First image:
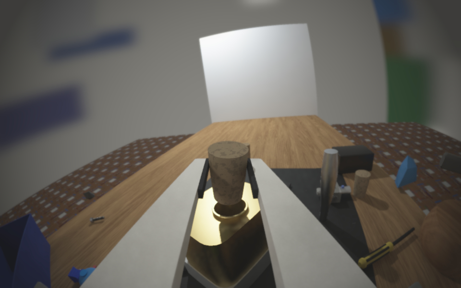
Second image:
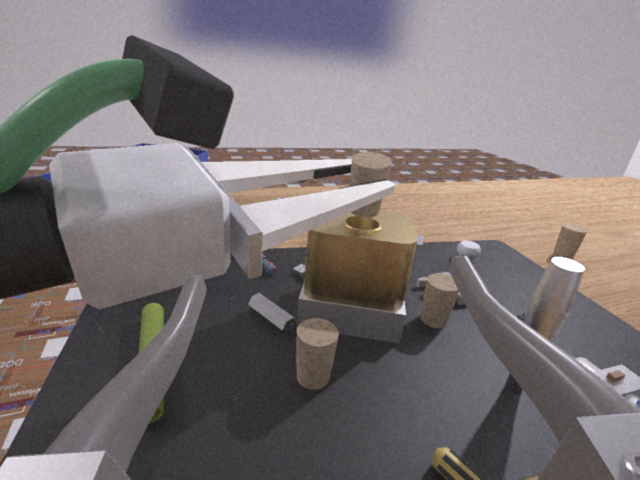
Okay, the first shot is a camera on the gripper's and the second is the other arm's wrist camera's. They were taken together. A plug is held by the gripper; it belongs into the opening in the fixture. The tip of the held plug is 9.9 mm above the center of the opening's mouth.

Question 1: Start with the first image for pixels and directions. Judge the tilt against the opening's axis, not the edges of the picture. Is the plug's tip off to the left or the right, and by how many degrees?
The left, 7°
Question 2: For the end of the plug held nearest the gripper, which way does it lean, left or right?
right
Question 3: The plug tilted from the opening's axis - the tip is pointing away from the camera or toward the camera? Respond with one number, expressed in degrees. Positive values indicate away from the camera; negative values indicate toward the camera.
+8
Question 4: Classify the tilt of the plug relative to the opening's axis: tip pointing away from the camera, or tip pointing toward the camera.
away
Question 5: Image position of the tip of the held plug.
[228, 195]
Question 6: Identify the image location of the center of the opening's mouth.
[229, 206]
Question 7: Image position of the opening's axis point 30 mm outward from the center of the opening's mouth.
[224, 170]
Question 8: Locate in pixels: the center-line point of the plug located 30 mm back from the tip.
[228, 159]
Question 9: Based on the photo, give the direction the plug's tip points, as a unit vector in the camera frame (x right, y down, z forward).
[0.00, 0.91, 0.41]
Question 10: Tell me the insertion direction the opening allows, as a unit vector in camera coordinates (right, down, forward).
[0.13, 0.95, 0.29]
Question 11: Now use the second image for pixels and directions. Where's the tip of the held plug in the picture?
[364, 209]
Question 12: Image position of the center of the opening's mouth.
[362, 222]
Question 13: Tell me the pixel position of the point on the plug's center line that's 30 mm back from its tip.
[370, 170]
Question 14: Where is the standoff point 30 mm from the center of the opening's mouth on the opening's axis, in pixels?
[368, 181]
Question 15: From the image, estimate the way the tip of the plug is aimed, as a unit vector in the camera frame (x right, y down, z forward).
[-0.05, 0.80, 0.59]
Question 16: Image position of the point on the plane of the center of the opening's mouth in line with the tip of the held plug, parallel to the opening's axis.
[362, 222]
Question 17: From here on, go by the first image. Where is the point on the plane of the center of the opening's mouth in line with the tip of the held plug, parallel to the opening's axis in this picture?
[229, 206]
